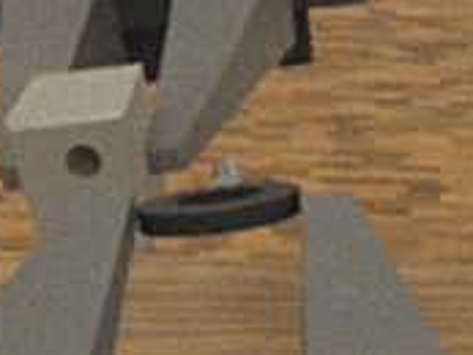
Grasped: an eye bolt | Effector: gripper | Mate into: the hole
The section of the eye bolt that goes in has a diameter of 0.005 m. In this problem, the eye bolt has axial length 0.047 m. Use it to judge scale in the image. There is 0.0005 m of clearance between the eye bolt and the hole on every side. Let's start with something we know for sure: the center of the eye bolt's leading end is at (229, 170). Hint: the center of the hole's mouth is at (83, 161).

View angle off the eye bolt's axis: 8°

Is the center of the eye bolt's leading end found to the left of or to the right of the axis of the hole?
Right
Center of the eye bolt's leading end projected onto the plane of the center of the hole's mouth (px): (229, 168)
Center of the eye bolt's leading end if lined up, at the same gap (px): (82, 163)
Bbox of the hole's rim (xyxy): [65, 144, 101, 178]
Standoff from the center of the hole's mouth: 1 mm
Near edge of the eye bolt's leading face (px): (233, 156)
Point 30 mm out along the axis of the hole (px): (46, 250)

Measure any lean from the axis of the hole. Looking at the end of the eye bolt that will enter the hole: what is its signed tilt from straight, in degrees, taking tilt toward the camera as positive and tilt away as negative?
-17°

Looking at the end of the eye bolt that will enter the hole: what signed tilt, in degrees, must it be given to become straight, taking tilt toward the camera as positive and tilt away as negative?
17°
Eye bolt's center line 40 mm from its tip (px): (218, 212)
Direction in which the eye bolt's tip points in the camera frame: [-0.05, -0.20, 0.98]

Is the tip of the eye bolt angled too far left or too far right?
Too far right
